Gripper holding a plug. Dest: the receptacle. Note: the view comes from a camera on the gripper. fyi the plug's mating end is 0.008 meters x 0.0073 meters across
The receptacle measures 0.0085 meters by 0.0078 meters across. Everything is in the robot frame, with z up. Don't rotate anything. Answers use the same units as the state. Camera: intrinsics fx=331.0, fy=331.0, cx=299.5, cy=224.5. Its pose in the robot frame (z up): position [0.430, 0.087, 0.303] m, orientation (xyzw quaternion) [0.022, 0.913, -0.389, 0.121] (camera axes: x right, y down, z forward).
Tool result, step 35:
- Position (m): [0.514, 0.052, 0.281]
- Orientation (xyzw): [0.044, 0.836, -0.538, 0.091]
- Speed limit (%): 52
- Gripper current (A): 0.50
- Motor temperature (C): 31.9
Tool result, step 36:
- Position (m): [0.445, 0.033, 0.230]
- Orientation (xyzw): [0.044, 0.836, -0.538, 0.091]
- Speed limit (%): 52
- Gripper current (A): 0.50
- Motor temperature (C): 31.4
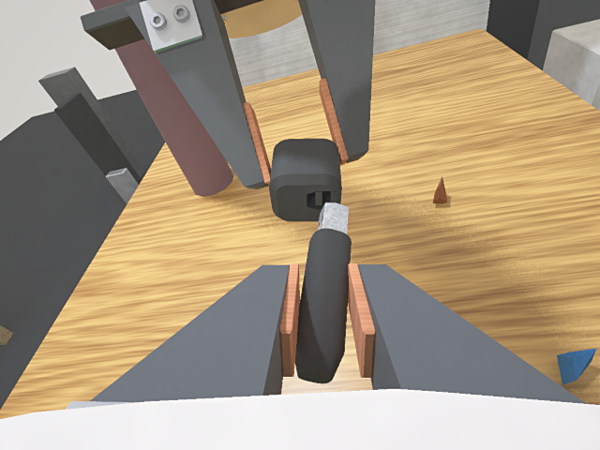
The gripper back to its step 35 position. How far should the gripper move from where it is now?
[0.069, 0.019, 0.051]
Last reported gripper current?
0.50 A
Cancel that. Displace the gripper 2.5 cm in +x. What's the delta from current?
[0.025, 0.000, 0.000]
